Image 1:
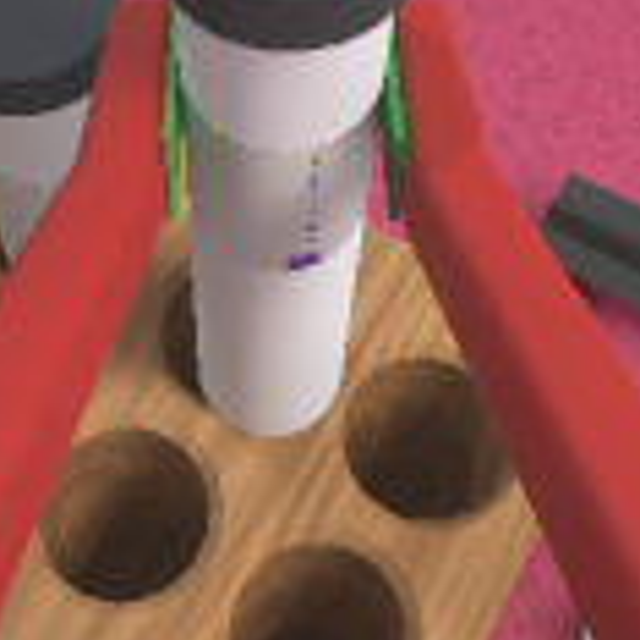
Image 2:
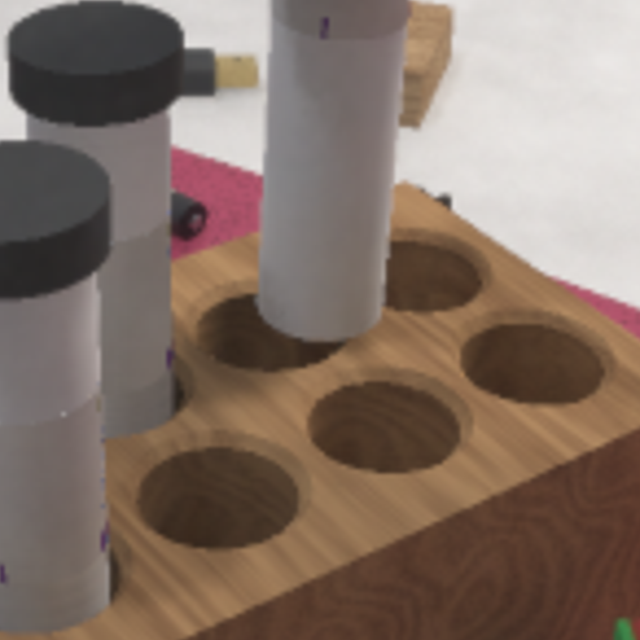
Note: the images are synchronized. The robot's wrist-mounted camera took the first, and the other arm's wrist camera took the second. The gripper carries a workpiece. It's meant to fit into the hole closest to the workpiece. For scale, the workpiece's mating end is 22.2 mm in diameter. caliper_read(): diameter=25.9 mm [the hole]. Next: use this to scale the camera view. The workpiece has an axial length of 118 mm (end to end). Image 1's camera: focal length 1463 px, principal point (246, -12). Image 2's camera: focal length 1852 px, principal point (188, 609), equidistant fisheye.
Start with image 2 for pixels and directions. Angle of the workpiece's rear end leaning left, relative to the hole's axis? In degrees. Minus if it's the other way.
-1
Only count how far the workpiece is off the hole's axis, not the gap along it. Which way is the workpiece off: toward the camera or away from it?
Away from the camera, 1.5 mm.
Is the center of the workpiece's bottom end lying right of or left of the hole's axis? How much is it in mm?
9.1 mm right
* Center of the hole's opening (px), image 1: (239, 326)
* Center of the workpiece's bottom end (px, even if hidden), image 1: (269, 367)
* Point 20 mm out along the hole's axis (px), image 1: (238, 270)
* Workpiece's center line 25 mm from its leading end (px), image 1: (272, 301)
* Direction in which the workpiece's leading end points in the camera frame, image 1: [0.00, 0.59, 0.81]
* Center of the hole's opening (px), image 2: (267, 323)
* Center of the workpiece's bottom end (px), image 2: (319, 310)
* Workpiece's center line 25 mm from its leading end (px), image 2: (327, 188)
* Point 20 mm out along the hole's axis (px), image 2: (270, 226)
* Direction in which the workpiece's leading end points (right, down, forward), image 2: [-0.02, 0.73, 0.68]
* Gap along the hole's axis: 2.2 mm
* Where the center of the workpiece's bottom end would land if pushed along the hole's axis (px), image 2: (318, 320)
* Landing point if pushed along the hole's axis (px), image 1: (269, 373)
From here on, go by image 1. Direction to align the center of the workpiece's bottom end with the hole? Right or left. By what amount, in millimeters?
4.7 mm left
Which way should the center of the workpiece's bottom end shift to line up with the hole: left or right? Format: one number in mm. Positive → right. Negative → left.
-4.7
